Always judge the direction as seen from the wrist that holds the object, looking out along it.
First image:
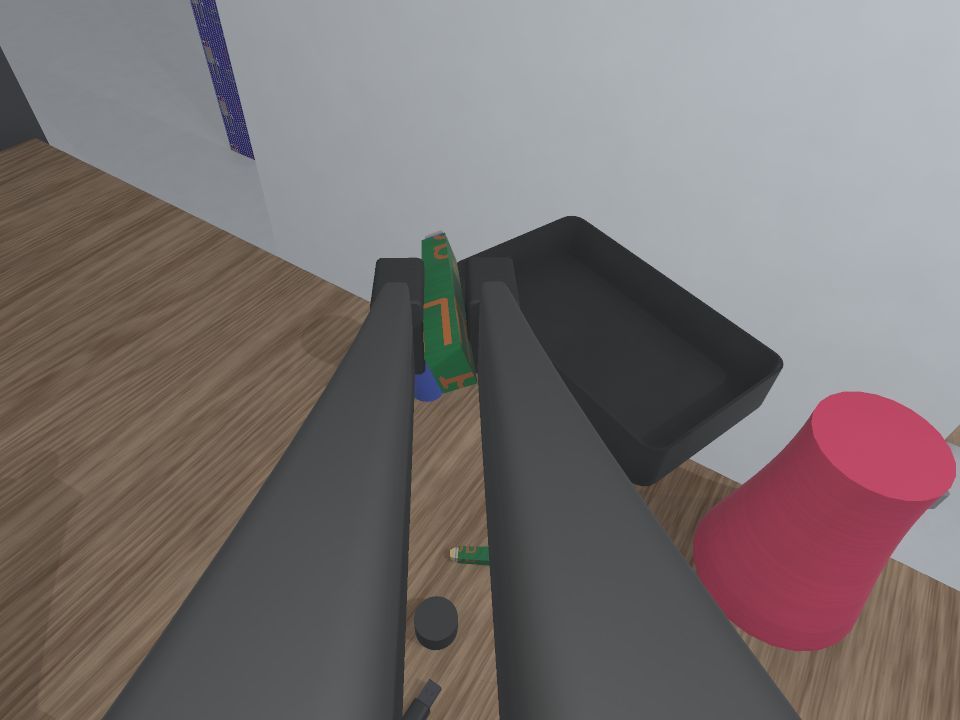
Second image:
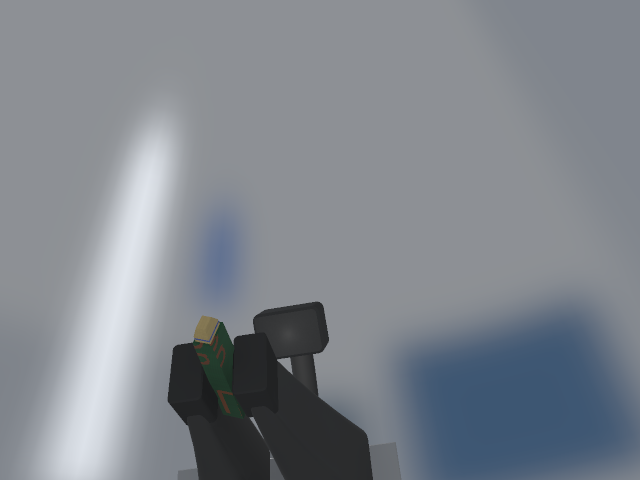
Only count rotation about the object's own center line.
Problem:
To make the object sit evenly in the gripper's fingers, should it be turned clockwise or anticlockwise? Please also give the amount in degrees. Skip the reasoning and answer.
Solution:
Clockwise, 19°
